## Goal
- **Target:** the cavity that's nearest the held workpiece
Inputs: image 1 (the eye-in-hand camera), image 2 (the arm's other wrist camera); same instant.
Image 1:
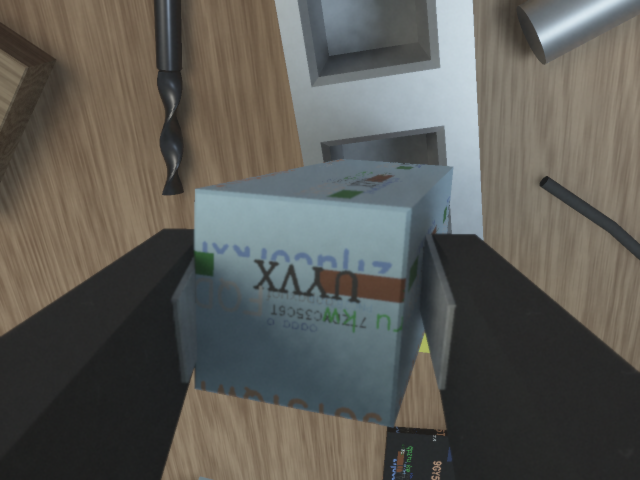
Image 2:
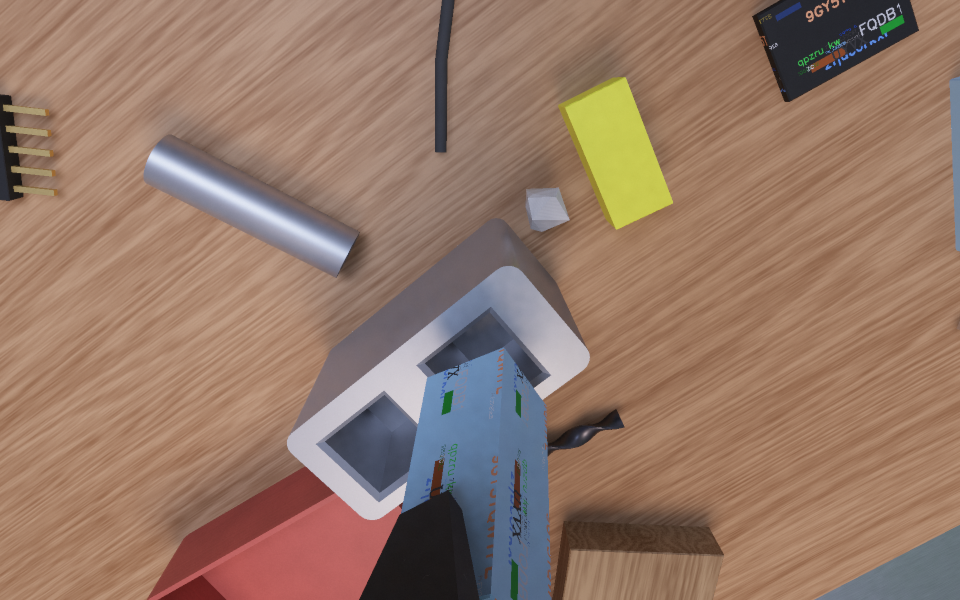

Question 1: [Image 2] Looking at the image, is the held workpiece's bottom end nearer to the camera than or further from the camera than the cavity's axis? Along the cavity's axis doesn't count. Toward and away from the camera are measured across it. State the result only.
nearer

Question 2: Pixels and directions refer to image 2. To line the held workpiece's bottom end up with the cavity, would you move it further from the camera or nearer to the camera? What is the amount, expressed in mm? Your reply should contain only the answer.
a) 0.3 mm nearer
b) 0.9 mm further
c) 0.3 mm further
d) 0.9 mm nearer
b

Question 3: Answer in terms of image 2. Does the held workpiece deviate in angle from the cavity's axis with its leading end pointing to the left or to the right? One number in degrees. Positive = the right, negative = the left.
7

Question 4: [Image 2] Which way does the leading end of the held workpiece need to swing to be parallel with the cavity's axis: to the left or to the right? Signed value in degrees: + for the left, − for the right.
7

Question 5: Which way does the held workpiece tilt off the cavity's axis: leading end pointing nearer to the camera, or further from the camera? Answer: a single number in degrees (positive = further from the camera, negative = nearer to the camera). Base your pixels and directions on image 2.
-17

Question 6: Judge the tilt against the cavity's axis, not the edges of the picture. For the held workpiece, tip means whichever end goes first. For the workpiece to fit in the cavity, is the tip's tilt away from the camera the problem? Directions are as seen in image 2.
No

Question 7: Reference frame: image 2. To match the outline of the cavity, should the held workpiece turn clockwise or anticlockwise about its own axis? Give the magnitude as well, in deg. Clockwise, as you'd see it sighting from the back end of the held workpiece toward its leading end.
anticlockwise, 9 degrees
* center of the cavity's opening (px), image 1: [388, 191]
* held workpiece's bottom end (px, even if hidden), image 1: [392, 217]
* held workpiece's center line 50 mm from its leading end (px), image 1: [343, 261]
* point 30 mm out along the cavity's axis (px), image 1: [391, 236]
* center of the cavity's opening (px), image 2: [484, 370]
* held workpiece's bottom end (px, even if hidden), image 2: [487, 390]
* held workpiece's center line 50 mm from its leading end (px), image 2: [476, 531]
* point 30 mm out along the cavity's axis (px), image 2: [487, 414]
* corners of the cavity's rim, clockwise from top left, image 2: [424, 365], [490, 314], [543, 374], [478, 422]
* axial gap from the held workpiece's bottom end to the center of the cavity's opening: 16.6 mm
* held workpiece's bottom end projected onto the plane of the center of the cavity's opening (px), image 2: [485, 367]
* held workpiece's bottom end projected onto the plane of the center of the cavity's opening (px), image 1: [390, 194]
